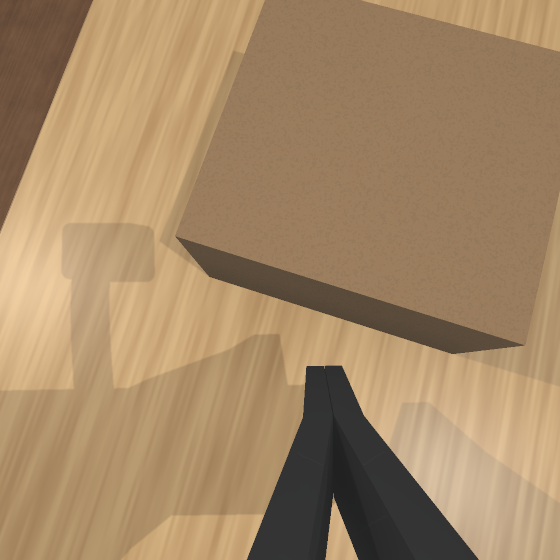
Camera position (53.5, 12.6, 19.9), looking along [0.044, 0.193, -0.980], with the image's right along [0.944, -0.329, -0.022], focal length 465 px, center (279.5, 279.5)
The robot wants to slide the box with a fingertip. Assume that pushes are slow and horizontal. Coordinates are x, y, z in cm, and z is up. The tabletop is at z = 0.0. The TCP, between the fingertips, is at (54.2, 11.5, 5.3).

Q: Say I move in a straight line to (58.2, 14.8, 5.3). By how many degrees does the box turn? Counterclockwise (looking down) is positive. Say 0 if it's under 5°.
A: 13
